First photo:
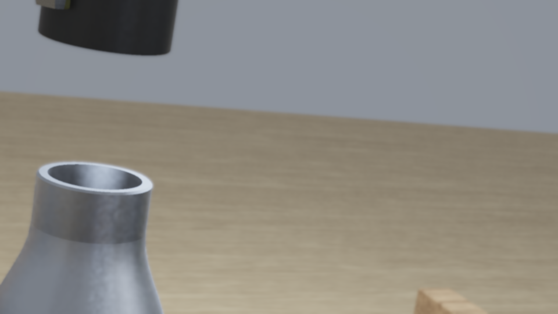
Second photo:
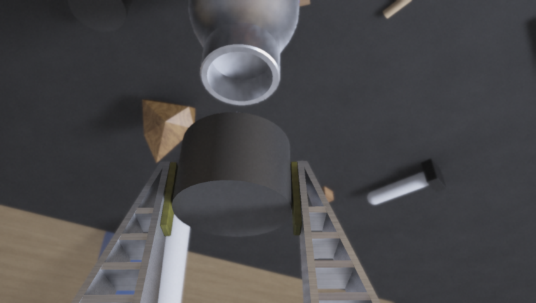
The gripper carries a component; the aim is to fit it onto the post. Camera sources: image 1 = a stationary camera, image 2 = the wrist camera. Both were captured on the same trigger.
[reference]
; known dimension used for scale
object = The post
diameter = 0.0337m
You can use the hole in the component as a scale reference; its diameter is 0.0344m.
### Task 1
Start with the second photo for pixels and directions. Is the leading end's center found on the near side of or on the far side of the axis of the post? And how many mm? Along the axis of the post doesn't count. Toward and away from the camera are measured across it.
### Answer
near side, 3 mm
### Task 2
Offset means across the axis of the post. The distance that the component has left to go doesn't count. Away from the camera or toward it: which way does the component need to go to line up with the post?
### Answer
away
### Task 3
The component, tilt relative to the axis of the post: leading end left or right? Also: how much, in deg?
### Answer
0°
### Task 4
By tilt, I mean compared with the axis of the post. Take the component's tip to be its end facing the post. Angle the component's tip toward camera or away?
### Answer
away
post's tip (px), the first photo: [95, 176]
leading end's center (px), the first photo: [104, 41]
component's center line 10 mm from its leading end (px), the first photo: [109, 6]
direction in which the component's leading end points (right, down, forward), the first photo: [-0.17, 0.96, 0.23]
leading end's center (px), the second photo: [236, 146]
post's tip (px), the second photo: [240, 78]
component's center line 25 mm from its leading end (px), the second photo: [232, 209]
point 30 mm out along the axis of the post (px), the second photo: [236, 132]
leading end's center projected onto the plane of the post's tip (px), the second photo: [240, 72]
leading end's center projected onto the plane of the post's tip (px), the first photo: [88, 173]
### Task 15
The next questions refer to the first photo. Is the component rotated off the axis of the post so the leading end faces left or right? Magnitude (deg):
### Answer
left, 1°
